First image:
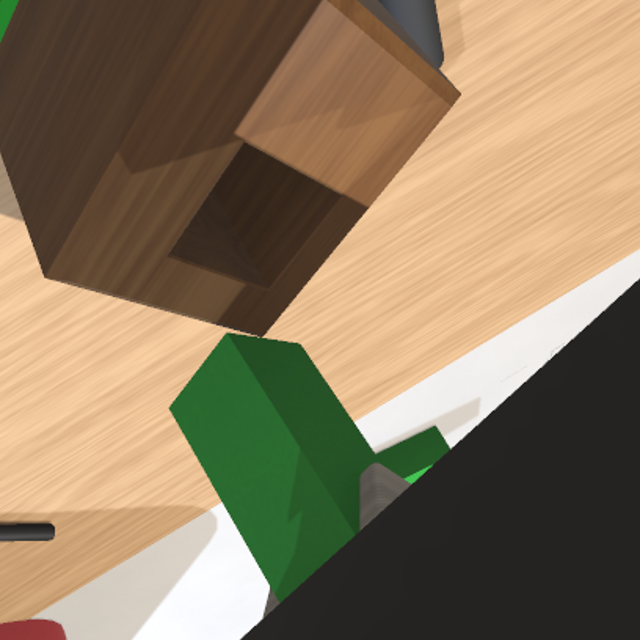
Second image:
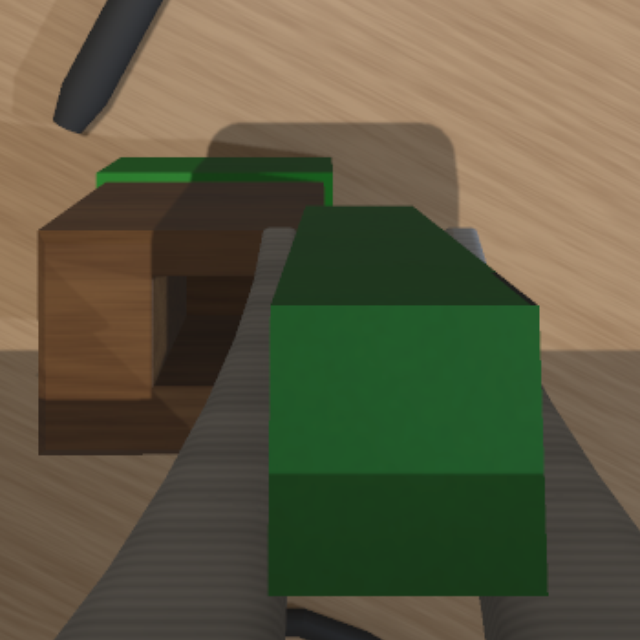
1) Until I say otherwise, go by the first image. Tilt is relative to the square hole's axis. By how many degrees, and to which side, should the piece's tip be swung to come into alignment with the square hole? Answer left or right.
5 degrees, right

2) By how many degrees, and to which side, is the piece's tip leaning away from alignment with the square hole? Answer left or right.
5 degrees, left

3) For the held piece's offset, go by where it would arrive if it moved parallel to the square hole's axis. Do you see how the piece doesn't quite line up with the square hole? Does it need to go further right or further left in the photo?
It needs to go further right.

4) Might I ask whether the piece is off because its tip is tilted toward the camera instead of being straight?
Yes

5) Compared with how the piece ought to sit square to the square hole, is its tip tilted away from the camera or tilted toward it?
Toward it

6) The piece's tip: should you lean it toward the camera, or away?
away

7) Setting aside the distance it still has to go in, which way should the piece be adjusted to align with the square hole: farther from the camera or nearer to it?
Nearer

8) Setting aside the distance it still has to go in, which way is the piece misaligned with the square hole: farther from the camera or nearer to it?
Farther
